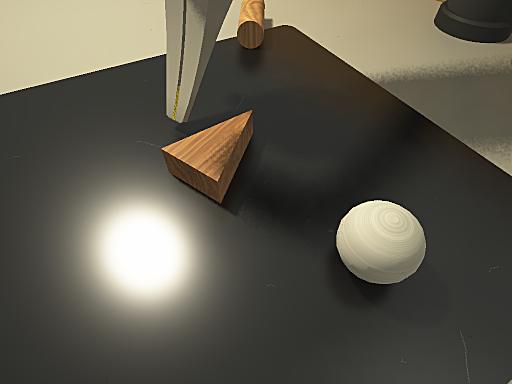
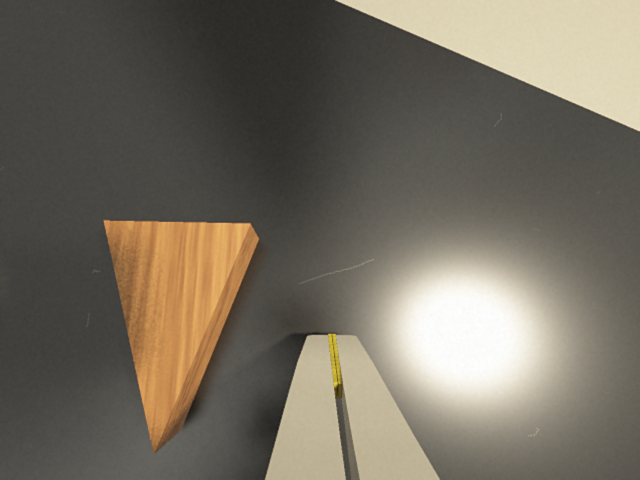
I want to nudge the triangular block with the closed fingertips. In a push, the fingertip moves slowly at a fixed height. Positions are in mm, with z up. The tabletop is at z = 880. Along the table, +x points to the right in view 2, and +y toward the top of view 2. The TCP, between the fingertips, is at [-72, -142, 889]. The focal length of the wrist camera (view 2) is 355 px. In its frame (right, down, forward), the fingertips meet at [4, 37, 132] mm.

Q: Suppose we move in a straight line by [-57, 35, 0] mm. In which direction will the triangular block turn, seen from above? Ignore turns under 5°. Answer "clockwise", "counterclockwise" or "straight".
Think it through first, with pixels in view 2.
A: The push goes from [331, 340] to [183, 245].
In view 2, it goes mostly left.
The center of mass is at [182, 295].
The push's line passes above the center of mass.
Pushing left, above the center of mass, turns it counterclockwise.
Answer: counterclockwise

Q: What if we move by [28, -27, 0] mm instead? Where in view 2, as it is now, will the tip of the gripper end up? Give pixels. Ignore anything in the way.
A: [408, 418]

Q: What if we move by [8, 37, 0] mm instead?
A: [351, 242]

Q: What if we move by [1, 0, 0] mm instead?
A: [334, 340]
